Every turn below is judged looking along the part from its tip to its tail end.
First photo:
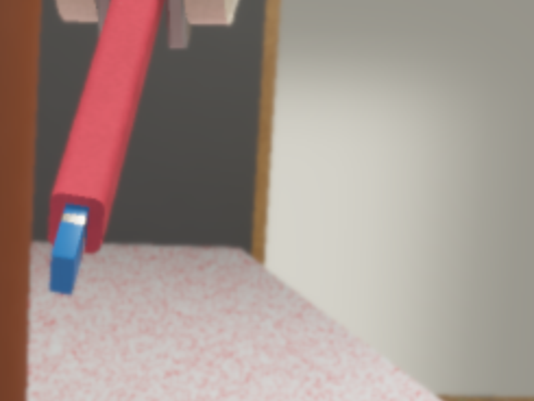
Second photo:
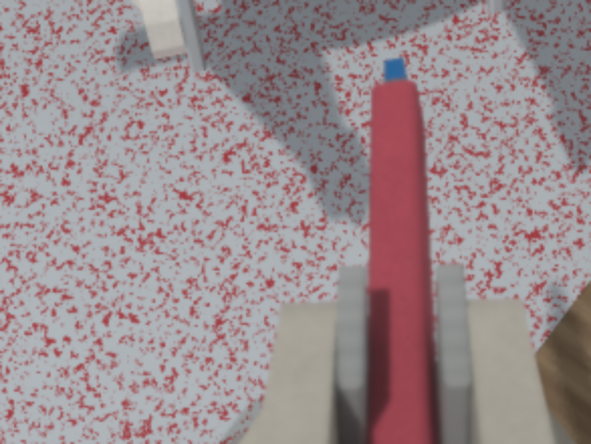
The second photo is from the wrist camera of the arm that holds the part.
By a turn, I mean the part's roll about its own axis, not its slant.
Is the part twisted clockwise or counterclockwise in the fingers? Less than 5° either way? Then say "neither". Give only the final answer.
Clockwise

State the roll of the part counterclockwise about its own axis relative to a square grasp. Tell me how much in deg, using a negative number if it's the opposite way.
-9.1
